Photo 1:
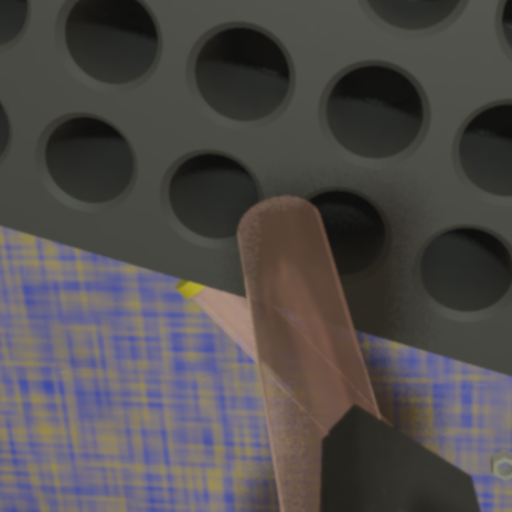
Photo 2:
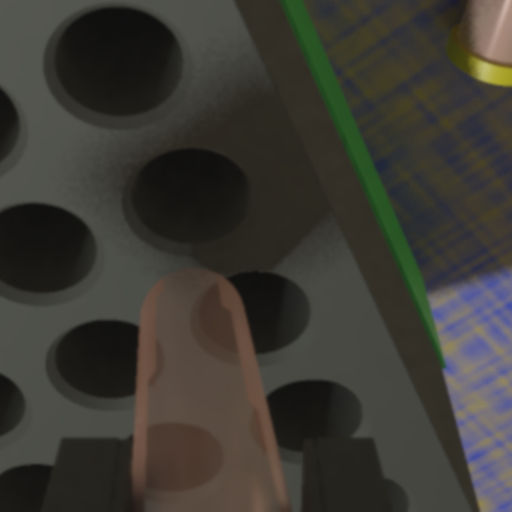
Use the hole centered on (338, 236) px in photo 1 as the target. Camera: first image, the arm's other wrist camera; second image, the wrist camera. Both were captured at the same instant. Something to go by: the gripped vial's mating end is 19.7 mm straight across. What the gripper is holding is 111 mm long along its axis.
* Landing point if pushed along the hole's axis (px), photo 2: (193, 263)
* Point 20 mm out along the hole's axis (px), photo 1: (328, 276)

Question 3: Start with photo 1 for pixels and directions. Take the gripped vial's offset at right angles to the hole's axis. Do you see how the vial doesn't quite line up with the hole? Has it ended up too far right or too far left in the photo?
It's ended up too far left.

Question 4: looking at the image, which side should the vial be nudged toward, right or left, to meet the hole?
right
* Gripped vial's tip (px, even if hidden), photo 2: (192, 318)
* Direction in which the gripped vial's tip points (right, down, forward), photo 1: [-0.22, -0.53, 0.82]
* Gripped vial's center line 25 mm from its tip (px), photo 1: (298, 308)

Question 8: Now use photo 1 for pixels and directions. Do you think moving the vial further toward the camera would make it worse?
Yes

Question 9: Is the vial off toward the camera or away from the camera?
toward the camera
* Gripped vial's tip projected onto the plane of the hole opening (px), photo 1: (289, 200)

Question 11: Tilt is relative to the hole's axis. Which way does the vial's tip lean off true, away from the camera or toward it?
Toward

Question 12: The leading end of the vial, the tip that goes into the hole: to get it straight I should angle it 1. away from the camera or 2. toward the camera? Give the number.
1
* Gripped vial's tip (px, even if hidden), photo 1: (279, 225)
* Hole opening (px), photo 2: (191, 203)
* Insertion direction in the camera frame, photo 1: [0.10, -0.26, 0.96]

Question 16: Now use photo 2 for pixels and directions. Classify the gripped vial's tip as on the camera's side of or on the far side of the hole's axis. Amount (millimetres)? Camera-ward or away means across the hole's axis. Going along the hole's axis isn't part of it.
15 mm to the far side

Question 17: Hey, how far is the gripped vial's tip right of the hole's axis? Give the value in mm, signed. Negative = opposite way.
1
